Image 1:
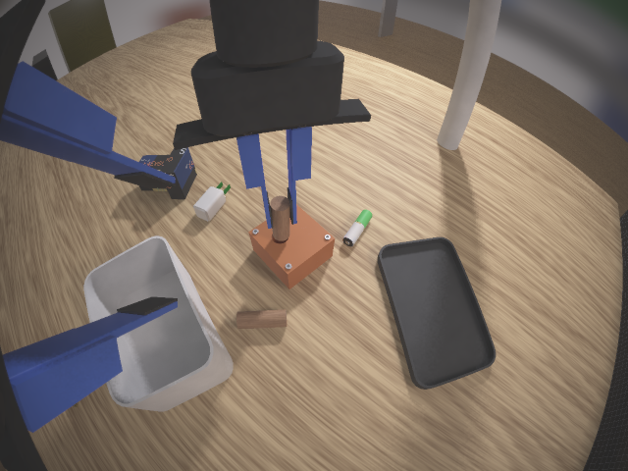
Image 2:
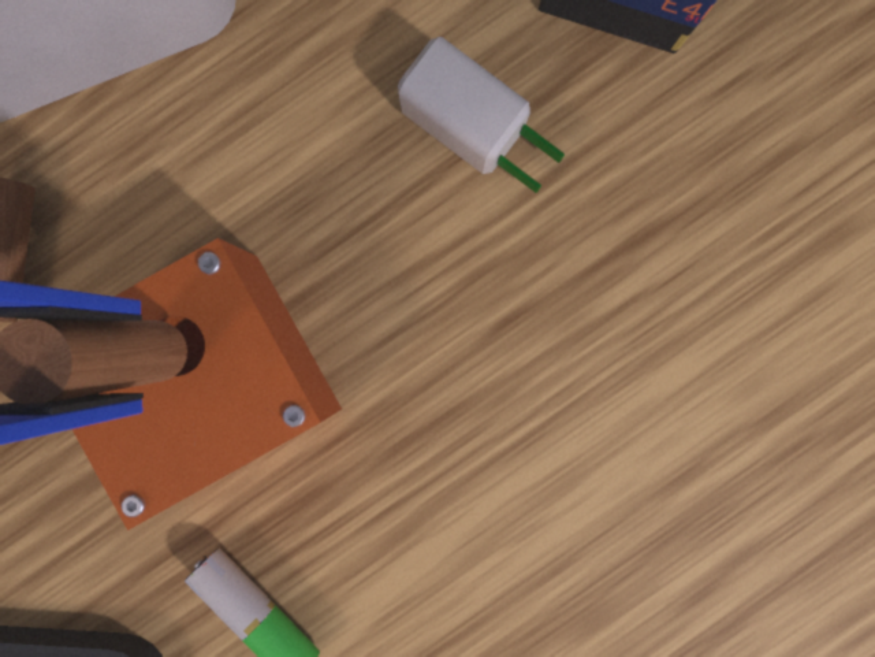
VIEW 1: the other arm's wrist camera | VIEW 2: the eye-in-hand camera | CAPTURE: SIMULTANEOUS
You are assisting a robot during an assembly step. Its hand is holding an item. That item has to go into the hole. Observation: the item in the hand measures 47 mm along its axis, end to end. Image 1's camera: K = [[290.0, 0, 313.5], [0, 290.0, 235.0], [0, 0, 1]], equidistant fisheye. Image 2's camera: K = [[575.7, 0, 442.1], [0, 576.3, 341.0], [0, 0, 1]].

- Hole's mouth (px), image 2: (175, 345)
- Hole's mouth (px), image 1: (280, 236)
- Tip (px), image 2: (157, 351)
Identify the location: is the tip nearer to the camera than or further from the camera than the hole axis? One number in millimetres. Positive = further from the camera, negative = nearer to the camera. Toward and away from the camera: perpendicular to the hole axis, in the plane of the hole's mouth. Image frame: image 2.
2
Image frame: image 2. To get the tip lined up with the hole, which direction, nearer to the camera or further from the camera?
Nearer
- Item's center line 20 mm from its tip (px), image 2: (113, 355)
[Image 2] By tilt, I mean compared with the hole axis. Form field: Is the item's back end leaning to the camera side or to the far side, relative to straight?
The back end leans 2.0° to the far side.
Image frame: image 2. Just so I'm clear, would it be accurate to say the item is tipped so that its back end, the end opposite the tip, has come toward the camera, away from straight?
No
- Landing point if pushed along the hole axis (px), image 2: (168, 350)
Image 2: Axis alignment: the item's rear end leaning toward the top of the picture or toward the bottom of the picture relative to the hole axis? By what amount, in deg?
2.0° down
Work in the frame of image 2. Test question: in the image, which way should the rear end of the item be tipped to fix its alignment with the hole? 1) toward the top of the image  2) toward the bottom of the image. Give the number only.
1
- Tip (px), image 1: (281, 233)
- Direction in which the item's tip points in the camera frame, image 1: [-0.07, 0.55, 0.83]
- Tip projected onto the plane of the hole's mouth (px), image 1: (281, 237)
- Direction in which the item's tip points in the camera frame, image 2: [0.04, -0.03, 1.00]
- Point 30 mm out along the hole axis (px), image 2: (115, 346)
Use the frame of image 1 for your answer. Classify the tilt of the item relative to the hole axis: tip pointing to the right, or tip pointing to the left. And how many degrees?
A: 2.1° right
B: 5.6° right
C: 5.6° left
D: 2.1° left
D
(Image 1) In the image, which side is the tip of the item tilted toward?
Left
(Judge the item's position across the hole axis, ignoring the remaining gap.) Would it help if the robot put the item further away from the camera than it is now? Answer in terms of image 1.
Yes
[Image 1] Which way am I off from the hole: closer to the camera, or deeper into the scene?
Closer to the camera.
